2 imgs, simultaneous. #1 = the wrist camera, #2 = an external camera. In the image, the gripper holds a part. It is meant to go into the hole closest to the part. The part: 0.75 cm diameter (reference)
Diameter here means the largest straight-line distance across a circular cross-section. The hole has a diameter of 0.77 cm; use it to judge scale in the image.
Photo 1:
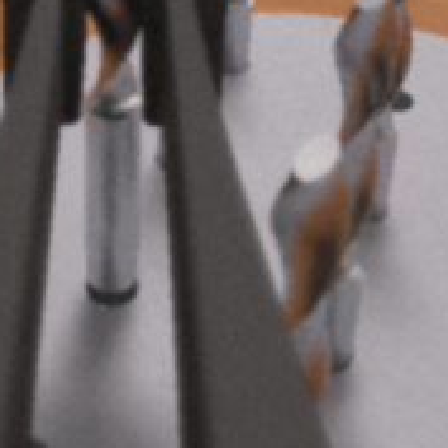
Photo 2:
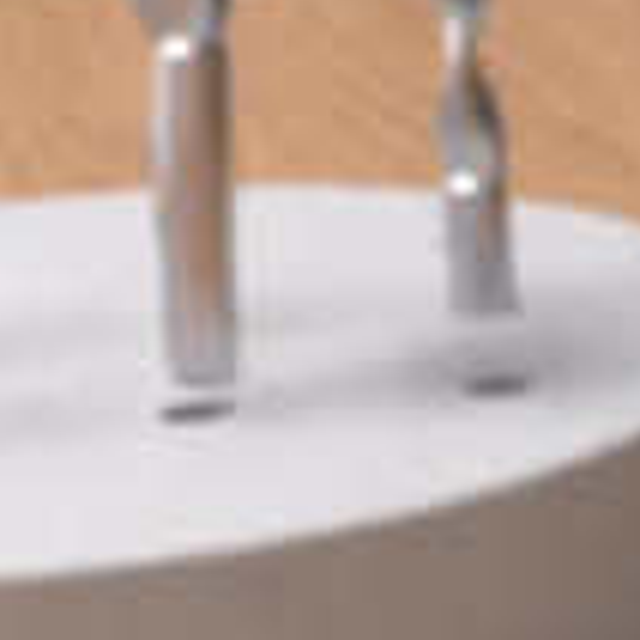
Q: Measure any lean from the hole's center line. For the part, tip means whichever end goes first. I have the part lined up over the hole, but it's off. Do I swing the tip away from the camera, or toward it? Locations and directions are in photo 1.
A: Toward the camera.
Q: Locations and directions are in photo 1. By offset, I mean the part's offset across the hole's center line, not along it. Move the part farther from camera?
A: Yes
